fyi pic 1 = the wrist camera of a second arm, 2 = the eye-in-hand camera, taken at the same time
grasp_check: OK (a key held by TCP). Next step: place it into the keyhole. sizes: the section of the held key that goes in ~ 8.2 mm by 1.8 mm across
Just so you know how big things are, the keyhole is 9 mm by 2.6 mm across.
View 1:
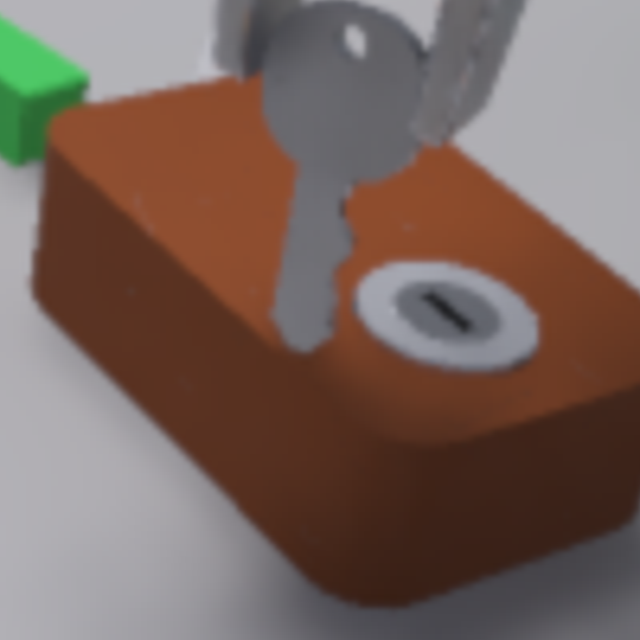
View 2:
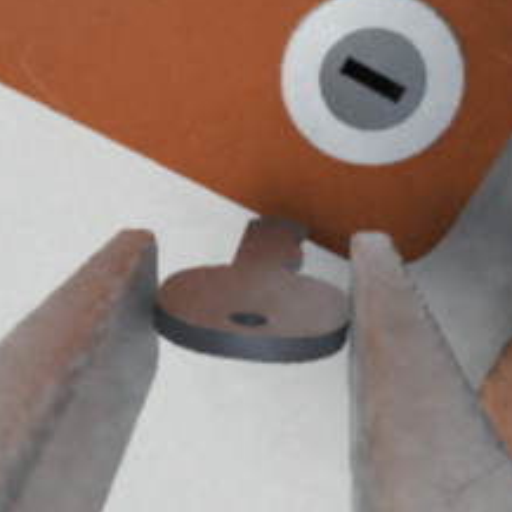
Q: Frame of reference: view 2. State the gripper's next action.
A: Tilt the key's back end 3° to the right and 7° away from the viewer, pivoting on its tip. Twist it 23° clockwise, as seen from its back end. Move the key 12.9 mm to the right and 19.8 mm toward the viewer. Then push it straight in.
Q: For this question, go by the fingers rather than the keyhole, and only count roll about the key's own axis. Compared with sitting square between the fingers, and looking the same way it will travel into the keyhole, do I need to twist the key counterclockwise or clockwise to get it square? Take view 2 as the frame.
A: counterclockwise
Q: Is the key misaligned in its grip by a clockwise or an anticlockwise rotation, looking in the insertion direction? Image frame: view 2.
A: Clockwise
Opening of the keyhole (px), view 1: (447, 311)
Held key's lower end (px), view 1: (300, 346)
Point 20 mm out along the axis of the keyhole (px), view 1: (480, 179)
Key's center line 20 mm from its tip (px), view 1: (327, 198)
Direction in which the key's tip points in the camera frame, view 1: [-0.09, 0.82, 0.57]
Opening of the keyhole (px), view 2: (373, 80)
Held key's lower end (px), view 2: (280, 223)
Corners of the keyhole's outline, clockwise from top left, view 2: (348, 55), (407, 88), (397, 104), (338, 72)
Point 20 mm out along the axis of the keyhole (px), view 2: (381, 130)
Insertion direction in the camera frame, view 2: [-0.03, -0.34, 0.94]
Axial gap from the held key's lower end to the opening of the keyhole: 0.3 mm
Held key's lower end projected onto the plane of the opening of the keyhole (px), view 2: (280, 222)
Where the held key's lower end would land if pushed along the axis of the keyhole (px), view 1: (300, 348)
